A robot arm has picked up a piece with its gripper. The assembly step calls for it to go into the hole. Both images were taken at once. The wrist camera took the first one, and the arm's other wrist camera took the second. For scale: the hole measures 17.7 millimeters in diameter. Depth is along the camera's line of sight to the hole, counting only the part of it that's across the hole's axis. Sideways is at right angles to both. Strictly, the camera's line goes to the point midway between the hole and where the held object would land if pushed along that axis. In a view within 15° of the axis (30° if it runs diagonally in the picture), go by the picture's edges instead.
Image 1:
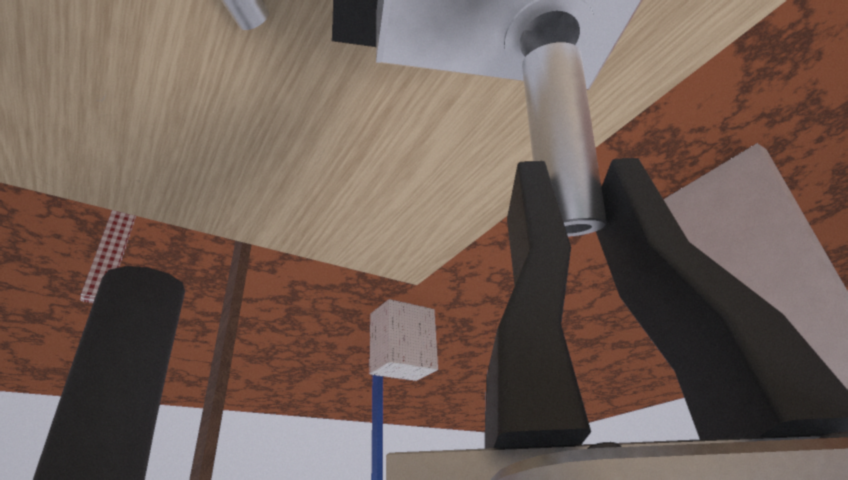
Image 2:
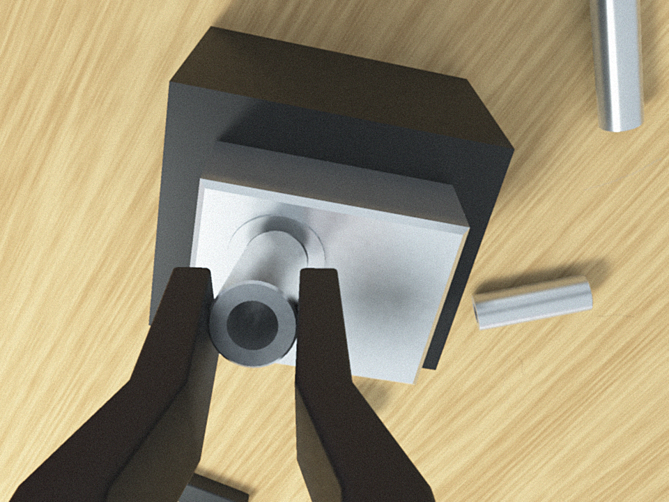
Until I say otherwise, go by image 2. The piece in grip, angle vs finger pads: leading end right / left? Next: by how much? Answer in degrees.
right, 1 deg
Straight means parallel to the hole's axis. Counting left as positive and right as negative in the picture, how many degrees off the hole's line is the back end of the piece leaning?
3°
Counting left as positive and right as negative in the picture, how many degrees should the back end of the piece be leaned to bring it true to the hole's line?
-3°
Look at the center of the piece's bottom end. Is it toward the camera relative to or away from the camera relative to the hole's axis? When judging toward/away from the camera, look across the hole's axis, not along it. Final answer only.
toward
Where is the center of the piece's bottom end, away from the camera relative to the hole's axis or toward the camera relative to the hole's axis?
toward
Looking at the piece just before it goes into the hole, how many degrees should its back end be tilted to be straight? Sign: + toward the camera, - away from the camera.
-18°
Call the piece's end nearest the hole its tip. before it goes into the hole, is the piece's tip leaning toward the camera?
no
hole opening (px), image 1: [549, 38]
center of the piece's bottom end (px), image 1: [551, 61]
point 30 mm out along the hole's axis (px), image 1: [570, 108]
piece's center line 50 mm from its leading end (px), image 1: [572, 222]
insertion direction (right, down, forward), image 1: [-0.04, -0.84, 0.54]
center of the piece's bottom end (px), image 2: [274, 263]
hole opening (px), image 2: [275, 259]
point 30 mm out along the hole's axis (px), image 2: [267, 324]
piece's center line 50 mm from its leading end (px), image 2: [253, 322]
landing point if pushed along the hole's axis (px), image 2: [276, 250]
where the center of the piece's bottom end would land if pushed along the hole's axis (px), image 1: [546, 46]
